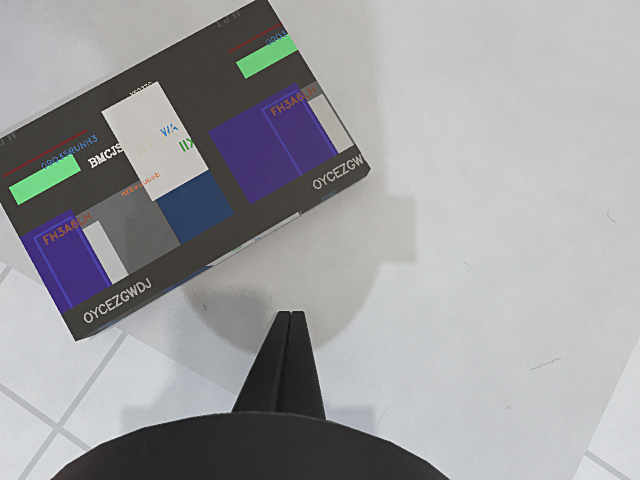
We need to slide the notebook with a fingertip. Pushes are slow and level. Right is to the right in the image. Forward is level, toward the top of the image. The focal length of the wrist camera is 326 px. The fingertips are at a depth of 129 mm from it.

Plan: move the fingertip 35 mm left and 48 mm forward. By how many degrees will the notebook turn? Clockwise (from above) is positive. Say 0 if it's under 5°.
0
